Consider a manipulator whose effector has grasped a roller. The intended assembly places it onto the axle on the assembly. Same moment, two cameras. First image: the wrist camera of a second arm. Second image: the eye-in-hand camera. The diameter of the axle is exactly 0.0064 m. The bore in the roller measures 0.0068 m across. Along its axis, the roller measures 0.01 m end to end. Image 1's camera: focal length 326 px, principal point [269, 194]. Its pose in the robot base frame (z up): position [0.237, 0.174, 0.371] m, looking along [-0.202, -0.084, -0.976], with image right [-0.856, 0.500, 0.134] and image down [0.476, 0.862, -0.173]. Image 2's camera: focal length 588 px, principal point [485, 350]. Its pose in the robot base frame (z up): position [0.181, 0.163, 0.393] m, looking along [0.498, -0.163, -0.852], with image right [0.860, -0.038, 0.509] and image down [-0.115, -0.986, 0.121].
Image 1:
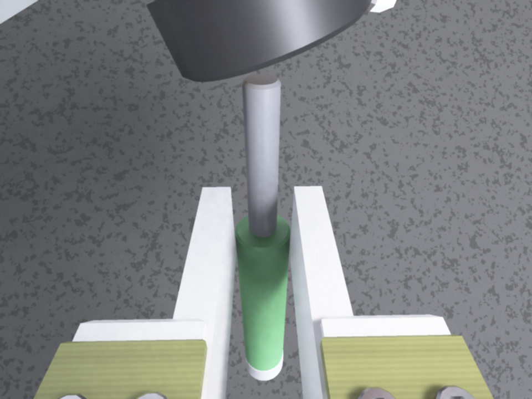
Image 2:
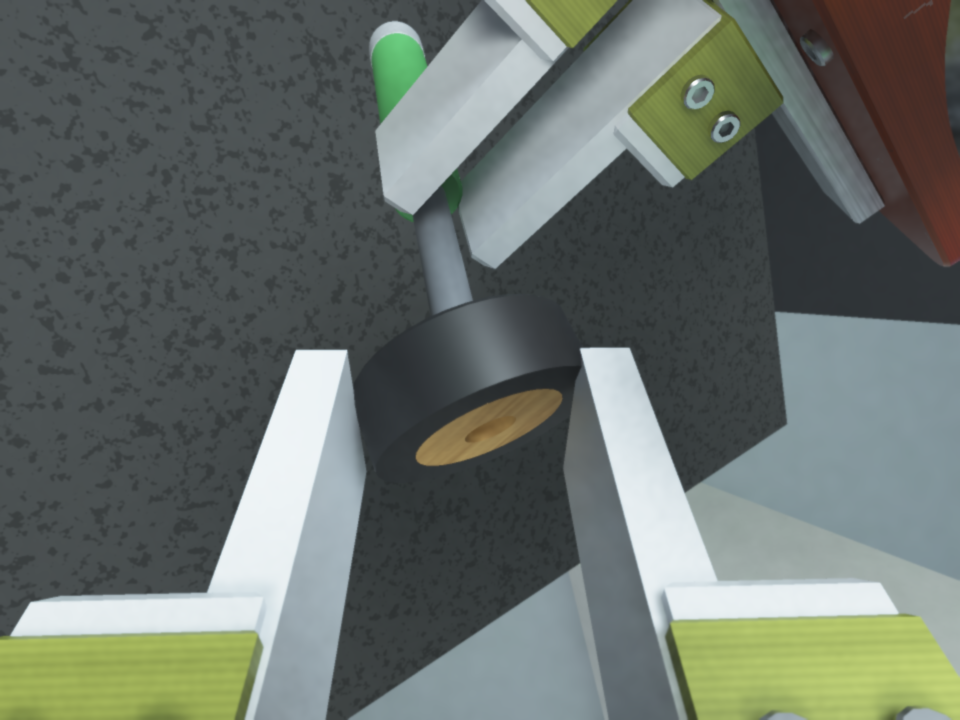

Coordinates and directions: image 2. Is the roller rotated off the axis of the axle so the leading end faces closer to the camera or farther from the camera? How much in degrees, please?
Closer, 17.0 degrees
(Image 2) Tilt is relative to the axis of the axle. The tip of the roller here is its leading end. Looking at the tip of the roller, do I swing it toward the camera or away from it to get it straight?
Away
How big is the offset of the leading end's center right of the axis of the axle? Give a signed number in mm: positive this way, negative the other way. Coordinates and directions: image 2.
-0.4
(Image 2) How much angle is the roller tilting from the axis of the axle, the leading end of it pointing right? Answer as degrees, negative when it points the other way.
-10.7
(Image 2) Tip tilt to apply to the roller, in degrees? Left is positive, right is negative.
-10.7°
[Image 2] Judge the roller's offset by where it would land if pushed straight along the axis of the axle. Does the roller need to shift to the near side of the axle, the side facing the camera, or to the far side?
far
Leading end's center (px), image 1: [272, 39]
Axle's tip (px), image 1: [261, 79]
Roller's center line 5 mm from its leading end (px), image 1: [260, 3]
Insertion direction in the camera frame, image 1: [-0.01, 0.78, 0.62]
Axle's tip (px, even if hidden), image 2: [457, 333]
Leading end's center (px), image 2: [459, 359]
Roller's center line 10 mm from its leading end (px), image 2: [489, 427]
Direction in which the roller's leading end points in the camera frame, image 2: [-0.39, -0.83, 0.39]
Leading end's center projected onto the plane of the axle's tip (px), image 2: [452, 325]
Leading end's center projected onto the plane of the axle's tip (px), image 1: [271, 80]
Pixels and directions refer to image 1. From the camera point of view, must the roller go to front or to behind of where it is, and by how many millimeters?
To behind, 0.8 mm
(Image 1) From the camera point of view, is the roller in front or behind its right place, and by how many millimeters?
In front, 0.8 mm
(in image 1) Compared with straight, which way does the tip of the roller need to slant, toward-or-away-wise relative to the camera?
Away from the camera
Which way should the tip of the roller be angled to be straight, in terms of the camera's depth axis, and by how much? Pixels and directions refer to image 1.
Away from the camera, 2.1°
